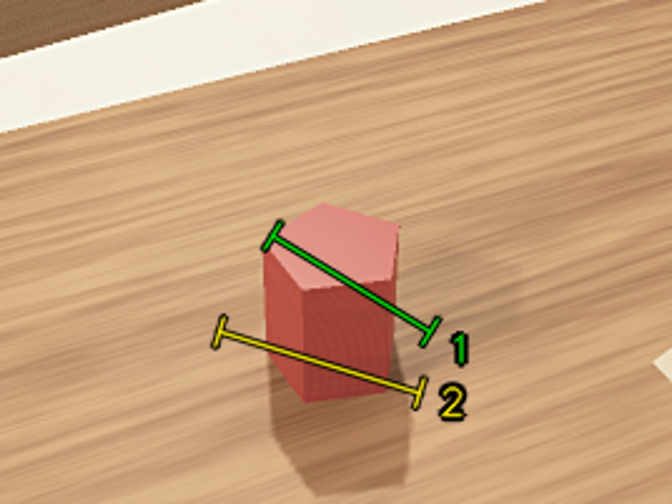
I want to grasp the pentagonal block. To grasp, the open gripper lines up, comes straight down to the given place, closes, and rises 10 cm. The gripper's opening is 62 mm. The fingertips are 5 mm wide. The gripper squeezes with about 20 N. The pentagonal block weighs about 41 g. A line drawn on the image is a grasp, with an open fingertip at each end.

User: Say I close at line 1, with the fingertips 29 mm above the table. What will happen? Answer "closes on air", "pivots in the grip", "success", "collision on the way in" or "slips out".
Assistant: success
